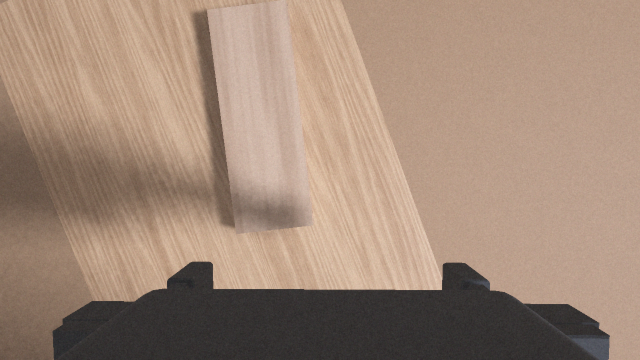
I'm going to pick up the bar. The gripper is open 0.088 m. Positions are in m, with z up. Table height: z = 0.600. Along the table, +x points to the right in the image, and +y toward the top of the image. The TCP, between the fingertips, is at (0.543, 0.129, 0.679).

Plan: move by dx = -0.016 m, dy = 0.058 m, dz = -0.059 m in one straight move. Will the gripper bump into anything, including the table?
No.

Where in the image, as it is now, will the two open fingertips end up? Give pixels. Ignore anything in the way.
(216, 143) and (379, 142)

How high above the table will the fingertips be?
0.019 m
